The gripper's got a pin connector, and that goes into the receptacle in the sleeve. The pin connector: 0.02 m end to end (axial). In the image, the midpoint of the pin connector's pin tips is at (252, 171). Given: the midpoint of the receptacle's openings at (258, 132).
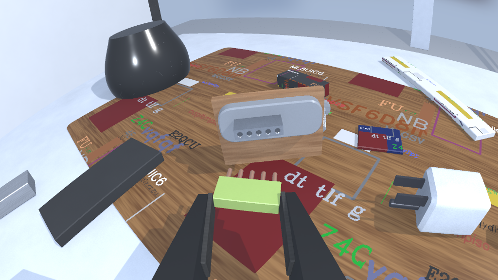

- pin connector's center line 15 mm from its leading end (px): (247, 197)
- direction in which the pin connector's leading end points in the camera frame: [0.15, -0.60, 0.79]
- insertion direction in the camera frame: [-0.02, -0.59, 0.81]
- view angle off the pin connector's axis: 44.8°
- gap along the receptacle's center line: 29 mm
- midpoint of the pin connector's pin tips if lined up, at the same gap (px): (261, 170)
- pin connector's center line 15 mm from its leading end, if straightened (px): (253, 196)
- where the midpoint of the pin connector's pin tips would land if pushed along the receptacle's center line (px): (250, 134)
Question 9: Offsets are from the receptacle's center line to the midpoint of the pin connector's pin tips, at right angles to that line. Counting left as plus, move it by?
-4 mm
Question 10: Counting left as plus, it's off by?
4 mm
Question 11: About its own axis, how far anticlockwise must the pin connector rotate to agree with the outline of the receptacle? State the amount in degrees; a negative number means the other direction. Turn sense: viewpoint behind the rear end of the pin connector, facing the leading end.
6.0
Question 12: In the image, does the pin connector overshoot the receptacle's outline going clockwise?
Yes.
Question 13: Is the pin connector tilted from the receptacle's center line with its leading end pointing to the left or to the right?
right
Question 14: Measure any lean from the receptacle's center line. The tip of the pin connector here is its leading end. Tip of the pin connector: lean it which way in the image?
Left
